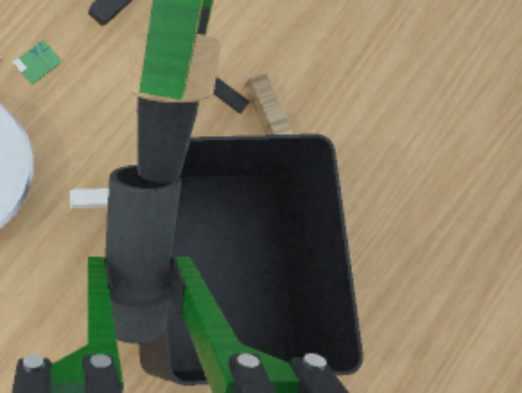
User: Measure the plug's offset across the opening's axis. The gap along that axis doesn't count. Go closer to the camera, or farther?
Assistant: Closer.
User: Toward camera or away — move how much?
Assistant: 2.6 mm toward the camera.
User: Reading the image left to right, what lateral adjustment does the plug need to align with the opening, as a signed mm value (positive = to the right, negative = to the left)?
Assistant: -4.0 mm
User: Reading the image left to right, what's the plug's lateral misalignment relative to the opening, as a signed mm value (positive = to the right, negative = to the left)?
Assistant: +4.0 mm
